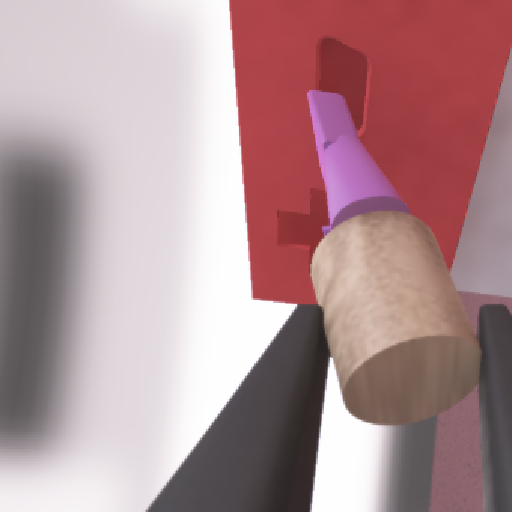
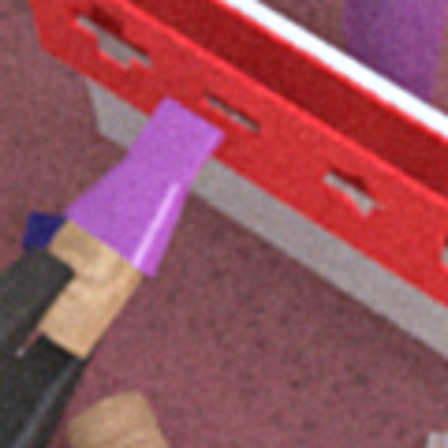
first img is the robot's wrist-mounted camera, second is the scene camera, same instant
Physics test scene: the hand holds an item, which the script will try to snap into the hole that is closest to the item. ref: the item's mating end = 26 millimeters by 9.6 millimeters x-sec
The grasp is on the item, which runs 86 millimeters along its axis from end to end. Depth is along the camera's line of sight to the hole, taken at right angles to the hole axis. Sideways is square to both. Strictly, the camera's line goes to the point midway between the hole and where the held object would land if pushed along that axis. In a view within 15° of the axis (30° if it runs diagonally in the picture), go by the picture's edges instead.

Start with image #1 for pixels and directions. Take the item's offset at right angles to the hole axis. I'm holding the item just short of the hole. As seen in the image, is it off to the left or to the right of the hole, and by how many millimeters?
To the left, 1.2 mm
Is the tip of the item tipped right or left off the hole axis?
left
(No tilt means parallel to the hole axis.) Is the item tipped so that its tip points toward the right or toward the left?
Its tip points toward the left.
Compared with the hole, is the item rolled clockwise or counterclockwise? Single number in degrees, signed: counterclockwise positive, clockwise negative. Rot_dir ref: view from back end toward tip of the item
10
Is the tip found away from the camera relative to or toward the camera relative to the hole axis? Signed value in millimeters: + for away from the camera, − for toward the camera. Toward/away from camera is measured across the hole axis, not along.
6.0
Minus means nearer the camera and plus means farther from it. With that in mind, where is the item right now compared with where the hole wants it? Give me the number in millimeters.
+6.0 mm
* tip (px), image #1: x=330, y=129
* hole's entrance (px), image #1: x=341, y=94
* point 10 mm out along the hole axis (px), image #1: x=338, y=114
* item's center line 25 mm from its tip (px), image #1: x=350, y=187
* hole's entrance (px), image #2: x=227, y=112
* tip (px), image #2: x=198, y=118
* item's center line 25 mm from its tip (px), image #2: x=154, y=179
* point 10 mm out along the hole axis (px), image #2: x=209, y=133
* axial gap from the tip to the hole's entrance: 8.4 mm
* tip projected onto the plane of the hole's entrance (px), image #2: x=213, y=101
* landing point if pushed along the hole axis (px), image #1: x=334, y=112
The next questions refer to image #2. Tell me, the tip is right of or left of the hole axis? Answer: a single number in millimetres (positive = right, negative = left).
-6.1
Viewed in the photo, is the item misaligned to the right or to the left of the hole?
Left
